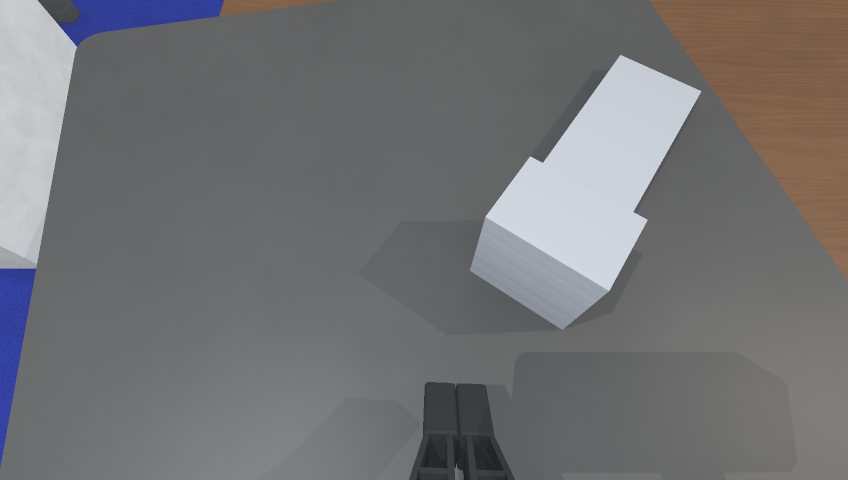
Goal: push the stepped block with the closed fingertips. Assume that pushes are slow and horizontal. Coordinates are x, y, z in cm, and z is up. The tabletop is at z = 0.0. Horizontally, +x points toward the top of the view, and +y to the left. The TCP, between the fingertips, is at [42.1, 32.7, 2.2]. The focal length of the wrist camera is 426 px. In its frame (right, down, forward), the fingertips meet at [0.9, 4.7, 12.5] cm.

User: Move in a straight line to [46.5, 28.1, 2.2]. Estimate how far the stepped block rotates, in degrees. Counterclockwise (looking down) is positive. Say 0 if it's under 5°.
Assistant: 12

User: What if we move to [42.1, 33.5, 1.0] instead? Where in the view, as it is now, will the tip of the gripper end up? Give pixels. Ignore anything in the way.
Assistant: [427, 403]

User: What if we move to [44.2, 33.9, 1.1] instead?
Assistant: [414, 339]

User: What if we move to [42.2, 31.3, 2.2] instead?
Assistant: [503, 396]
